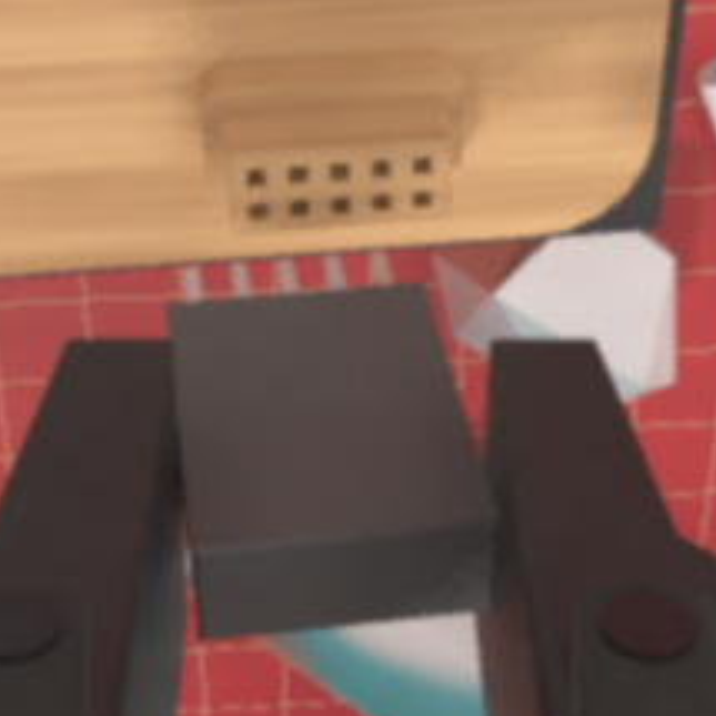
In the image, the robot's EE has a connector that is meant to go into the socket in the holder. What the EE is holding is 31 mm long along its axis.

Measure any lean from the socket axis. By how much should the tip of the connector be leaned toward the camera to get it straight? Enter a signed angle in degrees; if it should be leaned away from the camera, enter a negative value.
3°
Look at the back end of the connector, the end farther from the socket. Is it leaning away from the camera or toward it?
Toward it
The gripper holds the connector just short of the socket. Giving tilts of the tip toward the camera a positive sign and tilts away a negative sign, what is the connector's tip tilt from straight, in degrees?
-3°
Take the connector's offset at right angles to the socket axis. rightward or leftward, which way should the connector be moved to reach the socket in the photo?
rightward
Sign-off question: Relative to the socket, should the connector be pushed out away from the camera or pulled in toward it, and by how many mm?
Out away from the camera, 4 mm
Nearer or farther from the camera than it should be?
nearer
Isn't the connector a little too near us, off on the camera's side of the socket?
Yes
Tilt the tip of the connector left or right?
Right
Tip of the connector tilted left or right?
Left
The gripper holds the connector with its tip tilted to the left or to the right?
The tip is tilted to the left.
